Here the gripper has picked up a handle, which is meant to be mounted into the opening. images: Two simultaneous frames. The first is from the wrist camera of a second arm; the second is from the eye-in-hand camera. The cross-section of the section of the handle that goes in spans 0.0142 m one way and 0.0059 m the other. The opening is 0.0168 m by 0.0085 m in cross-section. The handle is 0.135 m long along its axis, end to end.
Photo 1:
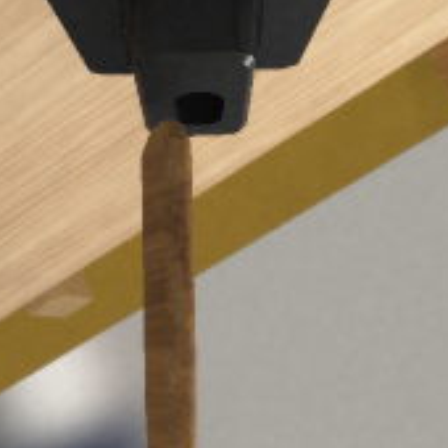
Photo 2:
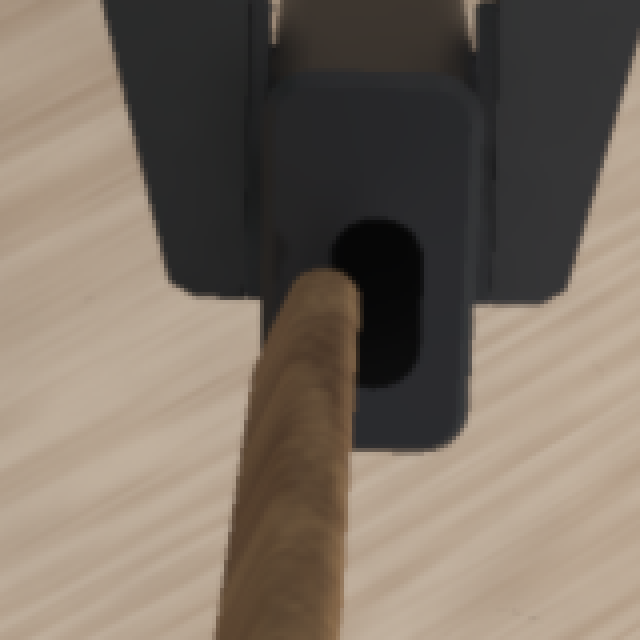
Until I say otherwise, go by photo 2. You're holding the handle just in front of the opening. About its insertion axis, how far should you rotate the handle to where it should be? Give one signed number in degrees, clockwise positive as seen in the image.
-23°

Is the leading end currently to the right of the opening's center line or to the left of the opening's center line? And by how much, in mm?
left, 6.0 mm

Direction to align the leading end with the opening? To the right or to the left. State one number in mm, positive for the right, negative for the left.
6.0

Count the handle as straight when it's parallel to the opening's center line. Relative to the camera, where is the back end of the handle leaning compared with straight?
Away from the camera

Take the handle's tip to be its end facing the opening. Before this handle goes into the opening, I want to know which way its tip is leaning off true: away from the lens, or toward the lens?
Toward the lens

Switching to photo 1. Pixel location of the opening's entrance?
(199, 109)

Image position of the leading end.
(165, 127)

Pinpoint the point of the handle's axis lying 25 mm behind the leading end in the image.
(167, 269)

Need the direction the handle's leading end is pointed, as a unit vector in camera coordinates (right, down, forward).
[-0.02, -1.00, 0.09]

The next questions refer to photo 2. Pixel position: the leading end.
(306, 318)

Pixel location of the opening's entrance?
(375, 304)

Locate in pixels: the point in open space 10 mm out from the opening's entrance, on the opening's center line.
(375, 354)

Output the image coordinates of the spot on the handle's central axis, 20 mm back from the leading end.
(294, 434)

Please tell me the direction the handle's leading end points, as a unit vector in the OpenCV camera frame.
[0.06, -0.41, 0.91]

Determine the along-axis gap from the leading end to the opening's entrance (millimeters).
2.8 mm

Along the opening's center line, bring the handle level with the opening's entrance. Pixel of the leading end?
(307, 304)

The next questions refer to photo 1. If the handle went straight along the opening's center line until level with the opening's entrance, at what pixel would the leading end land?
(164, 111)
